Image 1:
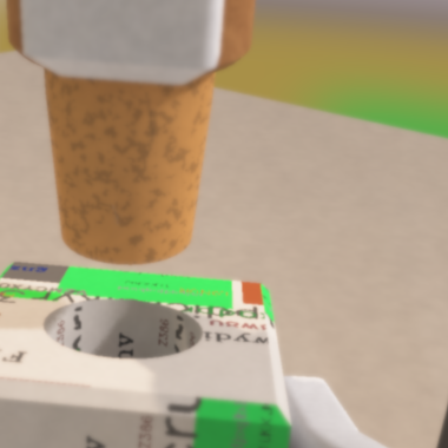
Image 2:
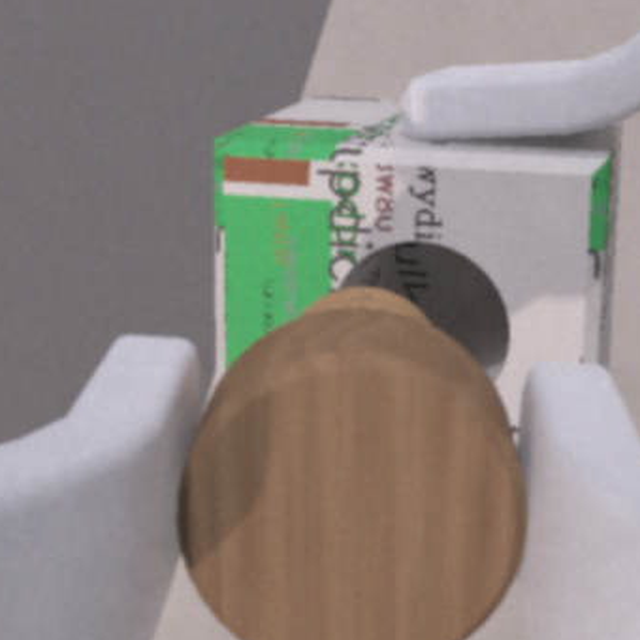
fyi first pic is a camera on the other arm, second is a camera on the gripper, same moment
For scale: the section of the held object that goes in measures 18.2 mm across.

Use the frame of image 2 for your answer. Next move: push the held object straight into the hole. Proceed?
No. Swing the held object's back end 12° to the left, pivoting on its tip. Shift the held object 0.004 m to the right and 0.001 m toward the top of the picture. Then guide it straight in.
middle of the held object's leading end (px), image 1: (126, 233)
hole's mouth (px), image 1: (123, 326)
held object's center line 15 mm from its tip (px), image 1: (129, 111)
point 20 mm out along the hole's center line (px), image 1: (133, 160)
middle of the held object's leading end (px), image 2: (362, 364)
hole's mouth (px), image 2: (418, 330)
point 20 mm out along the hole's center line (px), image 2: (377, 393)
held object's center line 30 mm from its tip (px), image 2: (353, 496)
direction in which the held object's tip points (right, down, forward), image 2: [0.00, -0.21, 0.98]
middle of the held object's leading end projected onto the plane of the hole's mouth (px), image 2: (385, 333)
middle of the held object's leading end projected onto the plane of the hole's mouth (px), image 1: (122, 315)

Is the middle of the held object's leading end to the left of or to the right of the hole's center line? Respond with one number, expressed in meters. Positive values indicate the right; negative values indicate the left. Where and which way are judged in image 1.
0.000
